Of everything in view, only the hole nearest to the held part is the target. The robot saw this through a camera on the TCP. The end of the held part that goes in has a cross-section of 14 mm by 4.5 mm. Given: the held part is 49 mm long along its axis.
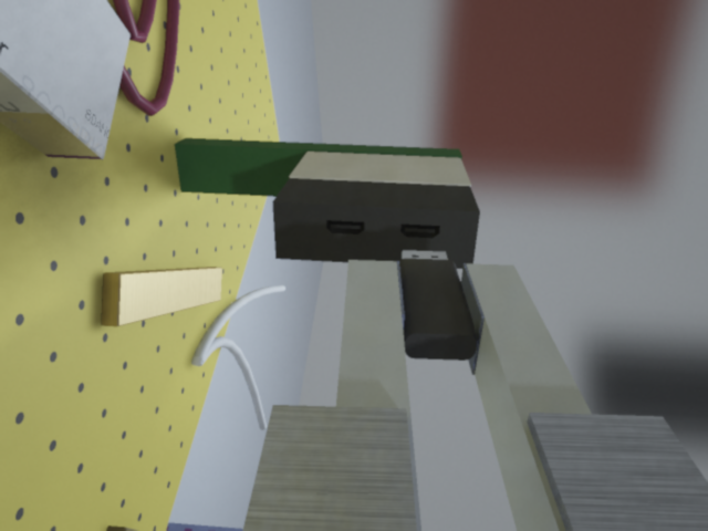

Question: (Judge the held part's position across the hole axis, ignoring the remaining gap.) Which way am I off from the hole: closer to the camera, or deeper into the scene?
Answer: Closer to the camera.
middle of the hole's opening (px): (420, 231)
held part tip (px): (423, 256)
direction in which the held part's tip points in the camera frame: [0.02, -0.46, 0.89]
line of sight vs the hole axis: 22°
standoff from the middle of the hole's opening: 28.1 mm
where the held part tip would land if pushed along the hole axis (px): (421, 225)
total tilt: 3°
